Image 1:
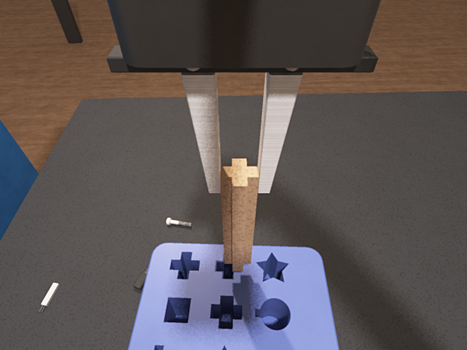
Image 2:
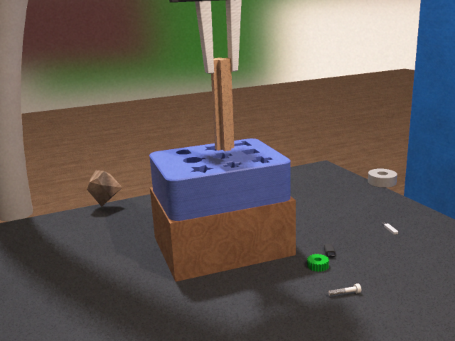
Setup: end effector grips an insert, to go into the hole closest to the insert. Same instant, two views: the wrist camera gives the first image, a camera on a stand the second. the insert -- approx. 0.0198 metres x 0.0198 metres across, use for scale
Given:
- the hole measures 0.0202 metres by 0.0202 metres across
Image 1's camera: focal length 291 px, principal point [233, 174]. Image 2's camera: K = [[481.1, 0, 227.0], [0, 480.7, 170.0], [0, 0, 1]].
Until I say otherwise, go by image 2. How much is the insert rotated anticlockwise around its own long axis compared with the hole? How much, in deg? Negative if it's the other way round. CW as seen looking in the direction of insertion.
2
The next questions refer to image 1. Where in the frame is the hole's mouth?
[228, 266]
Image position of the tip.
[237, 258]
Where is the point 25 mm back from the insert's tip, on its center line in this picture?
[237, 242]
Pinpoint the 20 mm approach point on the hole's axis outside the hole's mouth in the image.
[228, 254]
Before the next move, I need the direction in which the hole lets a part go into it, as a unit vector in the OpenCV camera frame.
[0.00, 0.68, 0.73]
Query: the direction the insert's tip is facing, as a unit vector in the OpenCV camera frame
[0.00, 0.68, 0.73]
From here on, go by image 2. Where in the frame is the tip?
[224, 148]
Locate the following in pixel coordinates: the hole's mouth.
[232, 164]
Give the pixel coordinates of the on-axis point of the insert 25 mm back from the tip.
[223, 126]
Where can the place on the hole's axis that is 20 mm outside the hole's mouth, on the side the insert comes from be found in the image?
[231, 146]
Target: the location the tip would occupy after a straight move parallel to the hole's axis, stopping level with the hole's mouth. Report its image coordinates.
[225, 164]
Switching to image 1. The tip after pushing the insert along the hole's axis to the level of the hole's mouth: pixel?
[237, 269]
